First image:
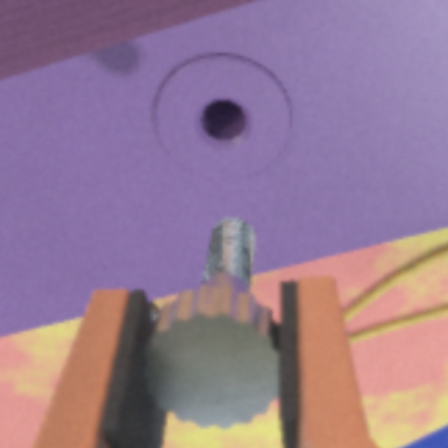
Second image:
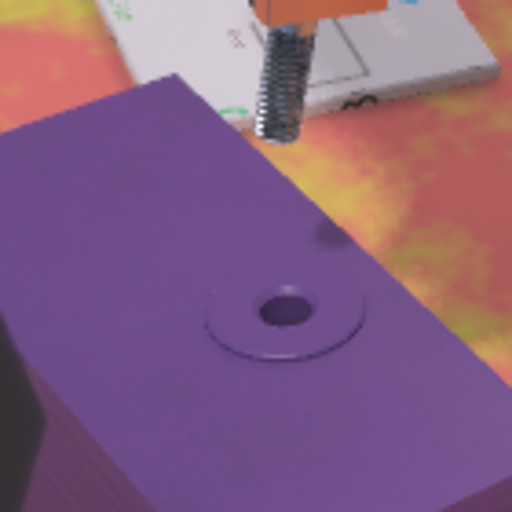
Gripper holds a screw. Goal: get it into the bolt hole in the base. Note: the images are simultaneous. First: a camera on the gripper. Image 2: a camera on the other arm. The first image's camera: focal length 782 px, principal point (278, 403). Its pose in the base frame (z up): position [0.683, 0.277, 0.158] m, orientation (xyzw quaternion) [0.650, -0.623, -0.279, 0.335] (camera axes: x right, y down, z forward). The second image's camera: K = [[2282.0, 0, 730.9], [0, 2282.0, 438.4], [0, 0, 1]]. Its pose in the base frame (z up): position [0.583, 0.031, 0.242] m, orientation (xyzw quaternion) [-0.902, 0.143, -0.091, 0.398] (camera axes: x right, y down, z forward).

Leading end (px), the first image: (233, 237)
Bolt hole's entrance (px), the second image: (285, 305)
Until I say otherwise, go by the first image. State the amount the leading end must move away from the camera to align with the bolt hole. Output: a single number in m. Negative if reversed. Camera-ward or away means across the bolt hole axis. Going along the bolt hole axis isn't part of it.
+0.0008
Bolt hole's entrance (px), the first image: (223, 124)
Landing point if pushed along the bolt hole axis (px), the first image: (229, 119)
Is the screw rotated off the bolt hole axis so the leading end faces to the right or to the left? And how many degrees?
5 deg right
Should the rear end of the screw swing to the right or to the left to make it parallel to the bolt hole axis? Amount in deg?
5 deg right
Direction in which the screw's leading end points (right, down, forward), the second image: [-0.24, 0.82, 0.52]
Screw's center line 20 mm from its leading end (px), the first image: (221, 316)
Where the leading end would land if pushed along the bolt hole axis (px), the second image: (293, 308)
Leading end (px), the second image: (275, 135)
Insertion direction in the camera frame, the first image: [-0.05, -0.78, 0.62]
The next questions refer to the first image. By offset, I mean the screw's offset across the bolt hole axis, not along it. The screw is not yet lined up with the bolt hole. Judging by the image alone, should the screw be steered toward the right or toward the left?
Toward the left
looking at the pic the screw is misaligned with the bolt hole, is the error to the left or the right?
to the right
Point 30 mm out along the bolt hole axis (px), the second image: (266, 118)
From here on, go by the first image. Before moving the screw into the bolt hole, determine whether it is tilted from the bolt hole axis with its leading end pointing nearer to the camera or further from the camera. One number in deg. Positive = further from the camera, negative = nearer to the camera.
+14
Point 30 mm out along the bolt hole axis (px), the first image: (226, 252)
